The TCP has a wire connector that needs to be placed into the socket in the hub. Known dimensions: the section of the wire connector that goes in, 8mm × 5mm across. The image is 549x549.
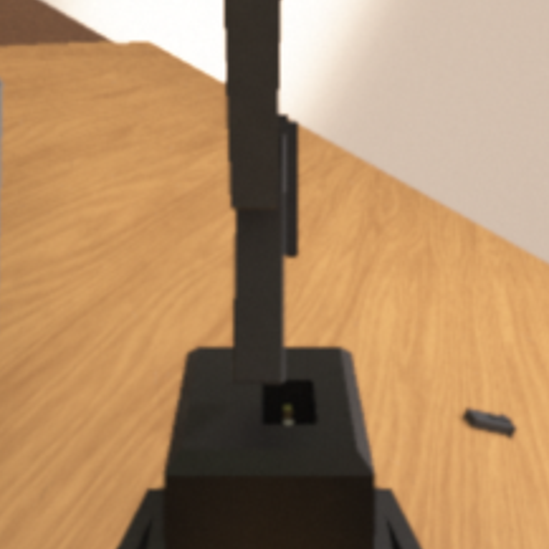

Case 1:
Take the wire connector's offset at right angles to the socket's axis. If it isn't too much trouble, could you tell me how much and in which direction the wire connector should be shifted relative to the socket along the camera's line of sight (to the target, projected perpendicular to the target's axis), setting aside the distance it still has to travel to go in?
1.7 mm away from the camera
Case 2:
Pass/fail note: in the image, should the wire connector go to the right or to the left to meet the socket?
To the right
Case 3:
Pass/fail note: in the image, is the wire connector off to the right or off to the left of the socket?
Off to the left
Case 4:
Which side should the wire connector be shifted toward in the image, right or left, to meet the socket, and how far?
Right, 3.0 mm
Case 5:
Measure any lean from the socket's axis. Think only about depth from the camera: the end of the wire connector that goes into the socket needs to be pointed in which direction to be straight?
Away from the camera
